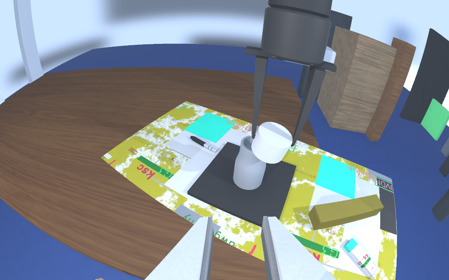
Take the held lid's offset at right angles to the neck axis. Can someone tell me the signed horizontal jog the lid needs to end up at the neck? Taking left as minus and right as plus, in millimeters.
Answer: -19.3 mm
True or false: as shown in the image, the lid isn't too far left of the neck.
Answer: True
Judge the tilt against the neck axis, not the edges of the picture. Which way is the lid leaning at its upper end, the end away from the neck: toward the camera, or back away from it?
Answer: Toward the camera
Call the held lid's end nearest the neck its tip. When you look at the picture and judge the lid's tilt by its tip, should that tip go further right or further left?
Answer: The tip should go further right.
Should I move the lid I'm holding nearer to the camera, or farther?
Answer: I should move it farther.
